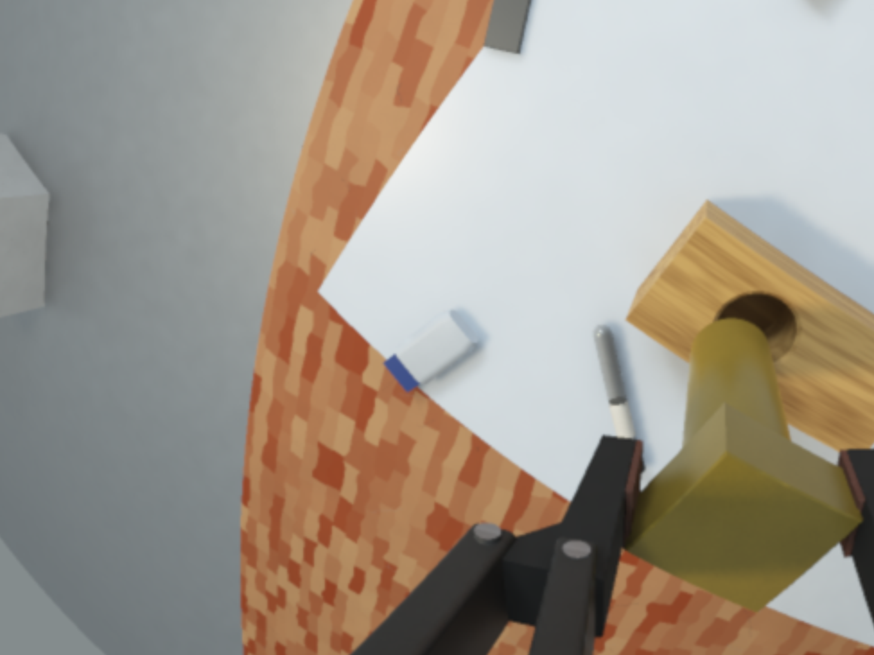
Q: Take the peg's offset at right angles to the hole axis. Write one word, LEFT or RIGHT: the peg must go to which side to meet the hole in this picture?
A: RIGHT
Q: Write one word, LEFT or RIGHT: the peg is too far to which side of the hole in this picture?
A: LEFT
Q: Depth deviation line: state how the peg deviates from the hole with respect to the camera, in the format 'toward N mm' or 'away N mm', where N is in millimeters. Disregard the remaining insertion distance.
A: away 3.4 mm
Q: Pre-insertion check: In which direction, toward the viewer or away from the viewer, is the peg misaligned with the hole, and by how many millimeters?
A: Away from the viewer, 3.4 mm
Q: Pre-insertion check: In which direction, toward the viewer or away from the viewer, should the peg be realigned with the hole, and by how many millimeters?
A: Toward the viewer, 3.4 mm
